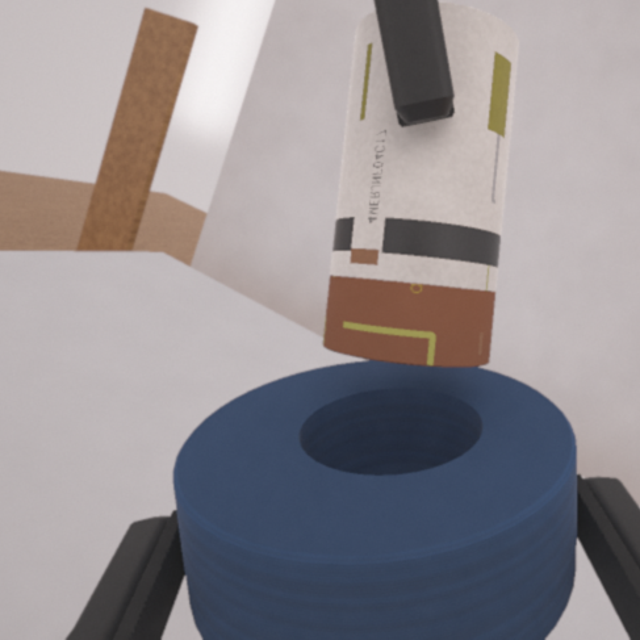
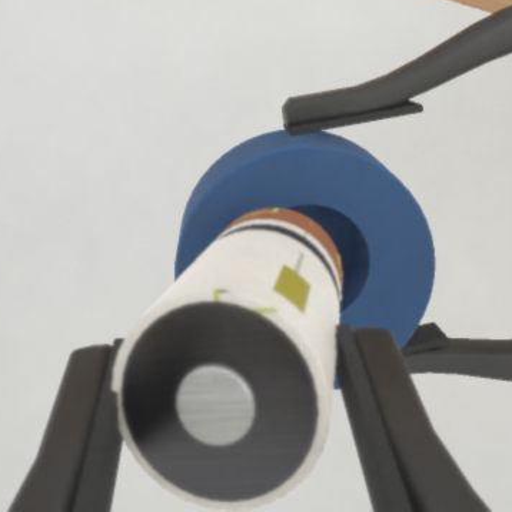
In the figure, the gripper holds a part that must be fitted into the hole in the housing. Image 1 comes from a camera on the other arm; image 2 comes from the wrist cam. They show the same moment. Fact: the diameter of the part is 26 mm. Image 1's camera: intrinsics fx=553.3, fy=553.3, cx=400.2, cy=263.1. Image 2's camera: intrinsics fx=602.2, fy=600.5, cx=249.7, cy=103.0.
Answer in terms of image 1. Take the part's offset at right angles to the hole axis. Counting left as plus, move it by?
2.8 mm
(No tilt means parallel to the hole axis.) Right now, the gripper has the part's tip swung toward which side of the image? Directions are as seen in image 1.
Left
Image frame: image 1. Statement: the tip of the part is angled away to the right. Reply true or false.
false
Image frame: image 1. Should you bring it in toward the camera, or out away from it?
In toward the camera
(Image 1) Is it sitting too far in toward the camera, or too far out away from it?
Too far out away from it
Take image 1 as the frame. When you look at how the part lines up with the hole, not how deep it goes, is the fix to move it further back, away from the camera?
No
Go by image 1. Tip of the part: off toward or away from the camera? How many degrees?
Toward, 12.5°
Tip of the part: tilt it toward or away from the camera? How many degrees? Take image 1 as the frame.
Away, 12.5°
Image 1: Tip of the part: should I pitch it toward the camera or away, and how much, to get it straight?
Away, 12.5°
